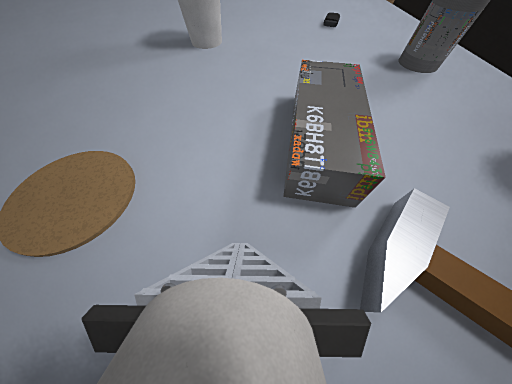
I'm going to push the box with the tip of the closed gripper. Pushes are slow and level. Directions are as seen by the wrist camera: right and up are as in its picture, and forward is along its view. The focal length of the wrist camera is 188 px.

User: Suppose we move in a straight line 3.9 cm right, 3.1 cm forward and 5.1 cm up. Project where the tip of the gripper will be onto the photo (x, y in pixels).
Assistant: (293, 169)

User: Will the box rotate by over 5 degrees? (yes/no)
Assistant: no

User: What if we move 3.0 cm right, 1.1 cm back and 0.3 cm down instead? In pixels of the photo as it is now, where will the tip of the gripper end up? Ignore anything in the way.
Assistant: (292, 256)
